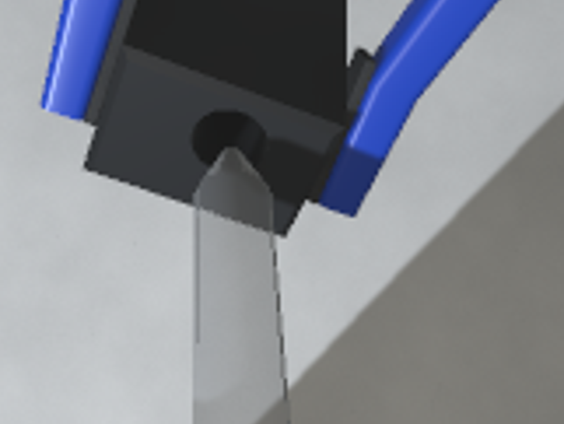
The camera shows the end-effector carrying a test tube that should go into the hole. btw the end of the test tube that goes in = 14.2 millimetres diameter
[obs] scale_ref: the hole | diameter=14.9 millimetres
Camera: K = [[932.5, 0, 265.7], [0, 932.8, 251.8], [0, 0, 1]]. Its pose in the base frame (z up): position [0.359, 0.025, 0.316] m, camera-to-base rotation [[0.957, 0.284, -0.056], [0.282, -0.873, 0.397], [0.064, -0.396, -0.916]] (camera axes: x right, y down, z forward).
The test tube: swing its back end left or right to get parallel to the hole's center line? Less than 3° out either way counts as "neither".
left
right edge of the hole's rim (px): (267, 148)
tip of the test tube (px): (231, 154)
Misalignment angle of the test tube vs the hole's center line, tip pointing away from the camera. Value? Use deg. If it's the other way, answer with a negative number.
-3
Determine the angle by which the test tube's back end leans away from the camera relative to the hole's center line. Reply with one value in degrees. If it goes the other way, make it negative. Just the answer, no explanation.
+3
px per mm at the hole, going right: 5.2
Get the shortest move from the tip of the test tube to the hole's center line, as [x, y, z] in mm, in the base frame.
[-0.7, 0.7, 1.8]
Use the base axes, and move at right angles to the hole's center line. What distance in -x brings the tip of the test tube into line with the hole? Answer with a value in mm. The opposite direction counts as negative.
+1
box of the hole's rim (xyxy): [191, 109, 267, 173]
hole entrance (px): (229, 142)
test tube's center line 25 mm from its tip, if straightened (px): (217, 238)
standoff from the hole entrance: 1 mm
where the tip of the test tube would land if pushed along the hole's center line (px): (231, 151)
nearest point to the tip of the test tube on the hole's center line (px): (228, 145)
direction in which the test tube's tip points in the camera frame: [-0.05, -0.71, 0.70]
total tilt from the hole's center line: 8°
